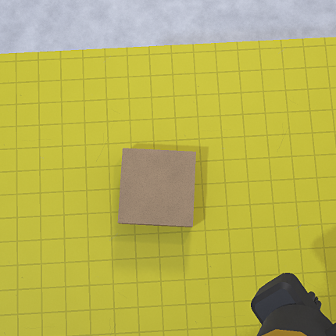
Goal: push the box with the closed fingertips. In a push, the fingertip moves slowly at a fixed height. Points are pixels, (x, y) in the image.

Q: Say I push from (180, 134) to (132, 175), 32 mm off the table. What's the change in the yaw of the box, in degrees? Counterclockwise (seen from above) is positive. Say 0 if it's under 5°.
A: 32
